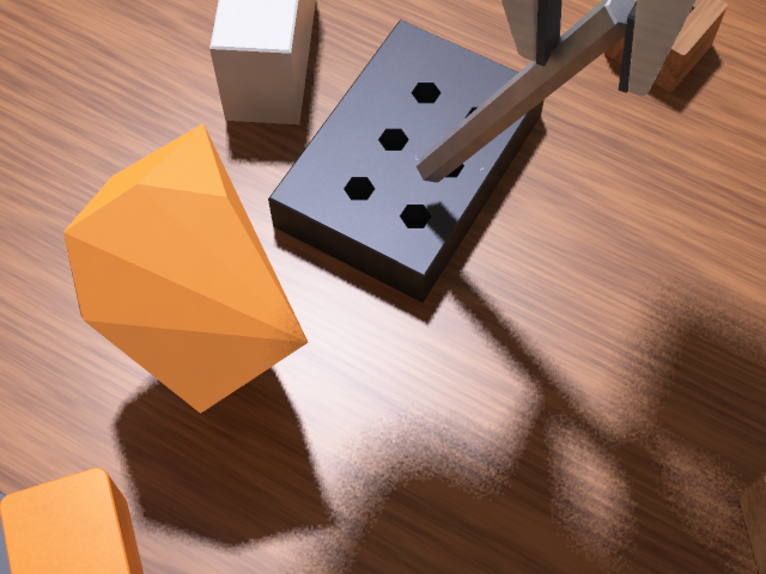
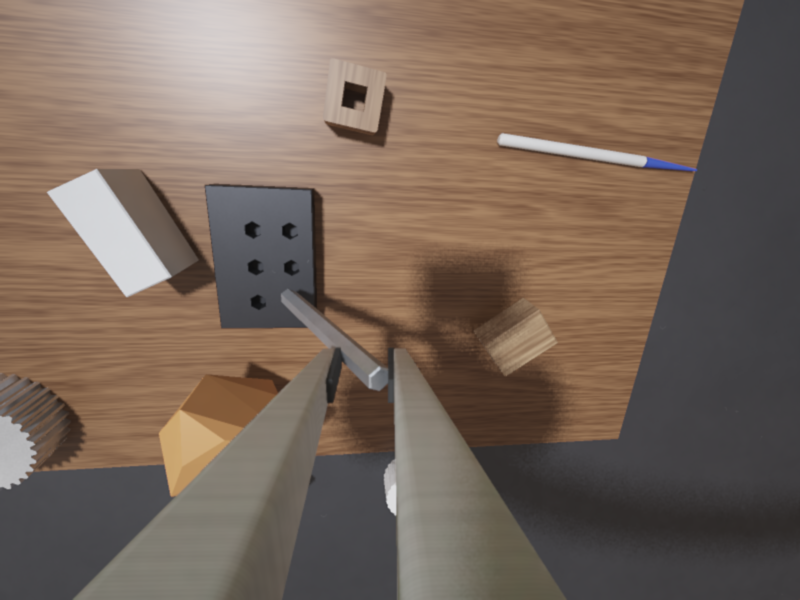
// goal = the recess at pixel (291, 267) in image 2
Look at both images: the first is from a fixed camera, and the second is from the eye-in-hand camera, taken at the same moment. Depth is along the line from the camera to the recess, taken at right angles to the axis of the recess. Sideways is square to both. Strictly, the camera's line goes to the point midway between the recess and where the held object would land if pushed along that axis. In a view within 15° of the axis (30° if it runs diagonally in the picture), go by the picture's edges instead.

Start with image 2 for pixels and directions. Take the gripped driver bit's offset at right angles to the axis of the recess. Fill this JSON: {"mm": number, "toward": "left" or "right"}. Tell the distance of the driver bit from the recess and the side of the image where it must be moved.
{"mm": 4.5, "toward": "left"}
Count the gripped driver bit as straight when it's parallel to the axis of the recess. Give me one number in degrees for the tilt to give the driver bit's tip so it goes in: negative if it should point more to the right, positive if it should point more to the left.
-22°
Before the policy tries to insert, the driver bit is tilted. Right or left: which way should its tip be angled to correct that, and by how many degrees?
Right, 22 degrees
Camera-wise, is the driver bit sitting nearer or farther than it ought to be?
farther
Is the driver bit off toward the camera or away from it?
away
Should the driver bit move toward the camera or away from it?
toward
